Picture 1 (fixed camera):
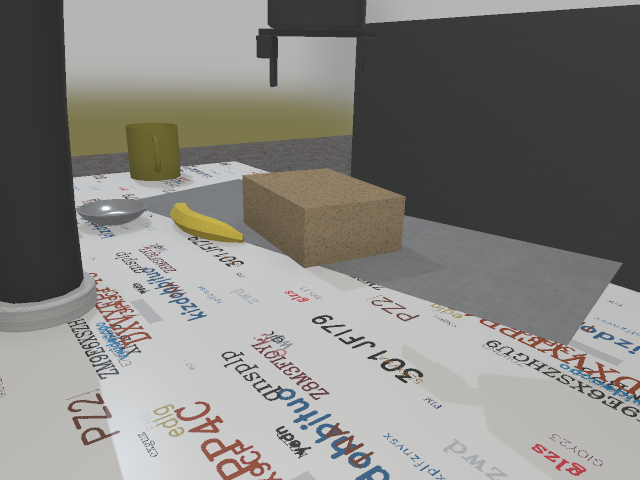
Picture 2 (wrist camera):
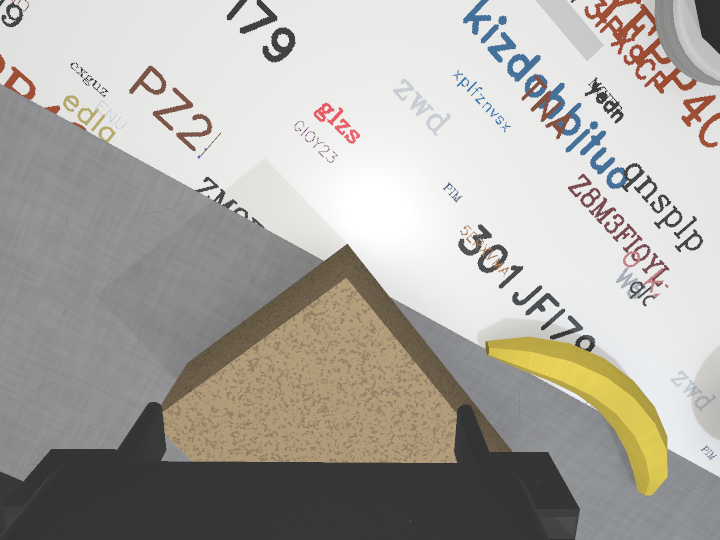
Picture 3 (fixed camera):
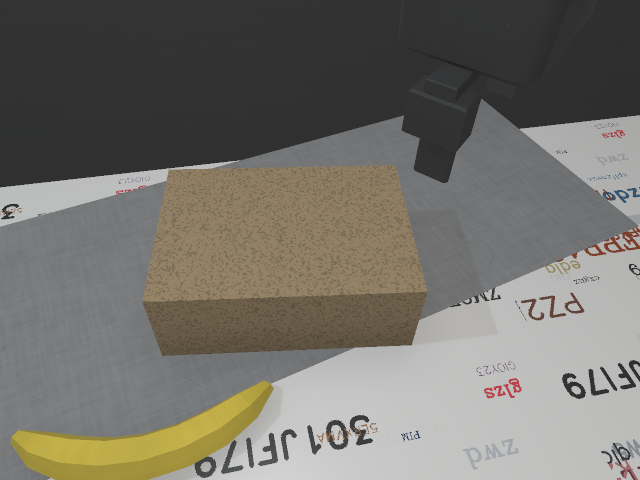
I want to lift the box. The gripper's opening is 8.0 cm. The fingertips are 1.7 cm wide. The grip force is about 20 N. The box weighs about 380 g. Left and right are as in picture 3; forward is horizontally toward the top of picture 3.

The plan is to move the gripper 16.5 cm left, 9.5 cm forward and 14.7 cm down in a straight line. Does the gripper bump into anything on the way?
Yes
